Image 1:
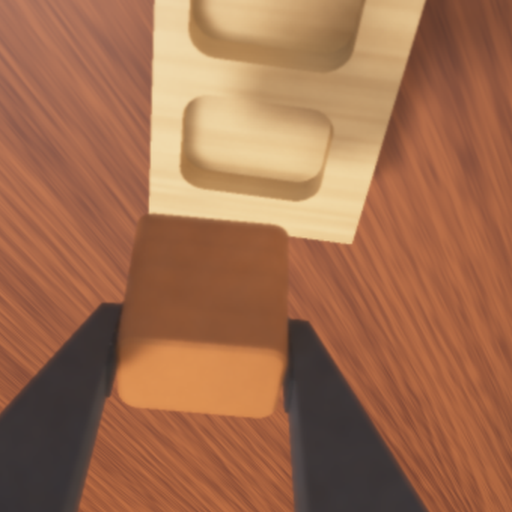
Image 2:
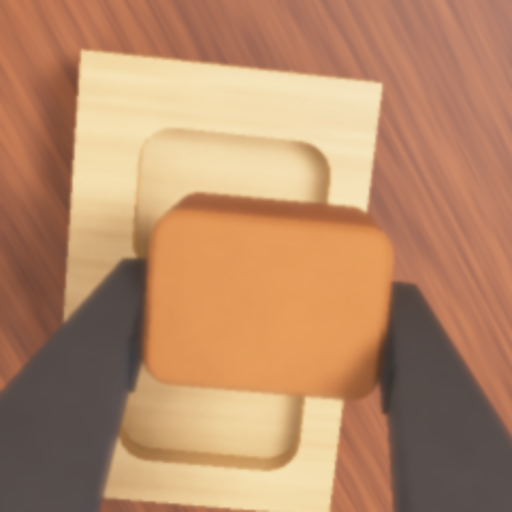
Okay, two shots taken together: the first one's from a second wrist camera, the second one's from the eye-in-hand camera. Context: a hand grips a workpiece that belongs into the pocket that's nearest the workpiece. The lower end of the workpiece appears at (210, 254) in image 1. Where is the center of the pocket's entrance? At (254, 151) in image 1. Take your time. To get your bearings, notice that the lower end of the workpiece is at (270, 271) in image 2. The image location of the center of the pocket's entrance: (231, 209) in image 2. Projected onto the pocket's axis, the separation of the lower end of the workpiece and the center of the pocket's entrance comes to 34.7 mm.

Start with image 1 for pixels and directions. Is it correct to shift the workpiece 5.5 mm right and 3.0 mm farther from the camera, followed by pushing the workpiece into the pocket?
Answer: No. Tilt the workpiece's back end 2.6° left and 2.4° closer to the camera, pivoting on its leading end. Then make that move, and slide it straight in.
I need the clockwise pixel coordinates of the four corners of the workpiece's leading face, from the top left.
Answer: (141, 212), (286, 225), (273, 293), (141, 281)
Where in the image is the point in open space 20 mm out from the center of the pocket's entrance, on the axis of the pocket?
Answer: (246, 215)
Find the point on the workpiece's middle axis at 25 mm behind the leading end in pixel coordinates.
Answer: (200, 371)
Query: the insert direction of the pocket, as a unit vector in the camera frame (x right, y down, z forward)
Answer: [0.10, -0.77, 0.63]
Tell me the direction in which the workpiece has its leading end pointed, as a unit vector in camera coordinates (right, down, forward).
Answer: [0.06, -0.80, 0.60]
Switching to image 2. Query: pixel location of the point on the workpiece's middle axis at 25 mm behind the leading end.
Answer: (267, 304)
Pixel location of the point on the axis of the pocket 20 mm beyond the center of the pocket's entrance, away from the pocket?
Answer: (230, 227)
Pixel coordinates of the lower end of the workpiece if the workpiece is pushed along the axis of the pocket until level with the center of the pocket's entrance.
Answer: (264, 231)
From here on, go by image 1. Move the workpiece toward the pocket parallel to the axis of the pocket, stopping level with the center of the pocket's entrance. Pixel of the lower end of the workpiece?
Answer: (228, 135)
